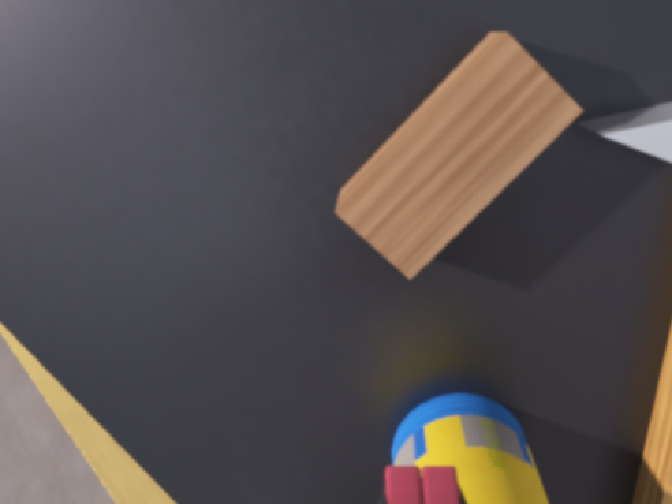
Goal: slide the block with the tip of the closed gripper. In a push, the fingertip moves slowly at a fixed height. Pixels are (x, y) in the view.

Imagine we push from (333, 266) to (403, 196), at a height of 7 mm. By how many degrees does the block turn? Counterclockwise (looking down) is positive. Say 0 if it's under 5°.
0
